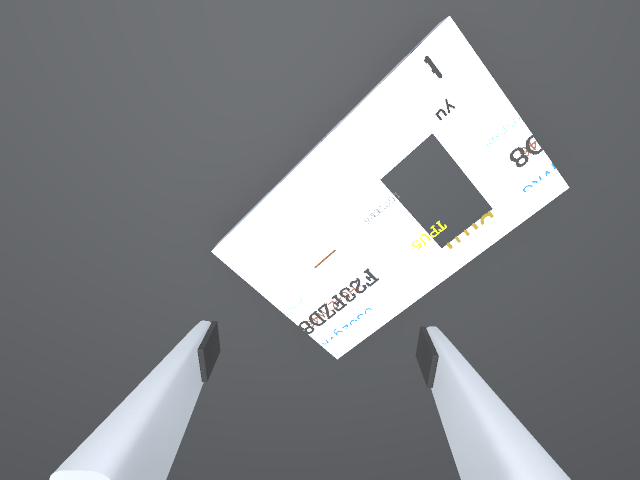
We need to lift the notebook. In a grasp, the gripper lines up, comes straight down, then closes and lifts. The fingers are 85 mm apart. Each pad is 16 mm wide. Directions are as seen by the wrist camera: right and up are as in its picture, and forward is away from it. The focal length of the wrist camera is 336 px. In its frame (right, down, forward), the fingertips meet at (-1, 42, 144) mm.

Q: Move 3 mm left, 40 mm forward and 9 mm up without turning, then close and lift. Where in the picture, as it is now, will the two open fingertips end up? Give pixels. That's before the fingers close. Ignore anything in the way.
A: (236, 299) and (391, 303)

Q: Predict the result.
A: A finger hits the notebook on the way in.
